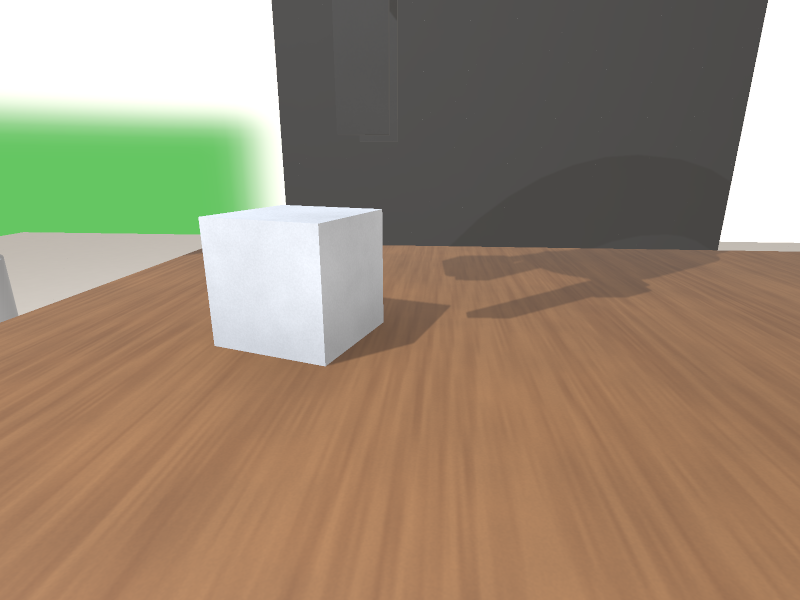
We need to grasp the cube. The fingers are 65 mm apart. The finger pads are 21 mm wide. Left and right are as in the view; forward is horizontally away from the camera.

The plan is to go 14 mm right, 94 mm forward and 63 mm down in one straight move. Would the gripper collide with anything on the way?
No.
